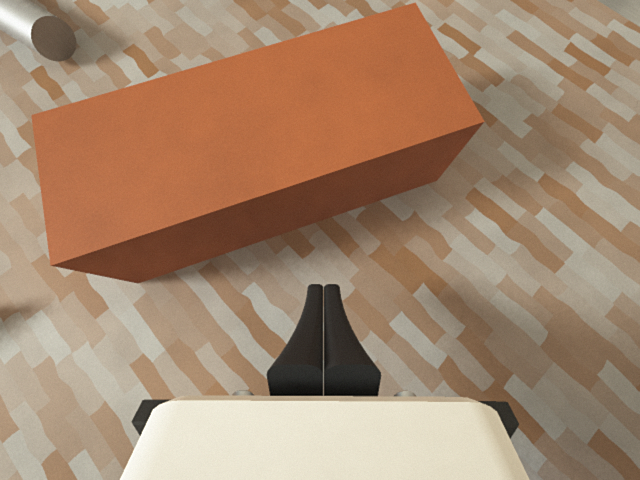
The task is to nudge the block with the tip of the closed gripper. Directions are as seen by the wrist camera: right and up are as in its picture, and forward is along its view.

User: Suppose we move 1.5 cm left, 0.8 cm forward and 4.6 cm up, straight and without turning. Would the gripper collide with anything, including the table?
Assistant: Yes.
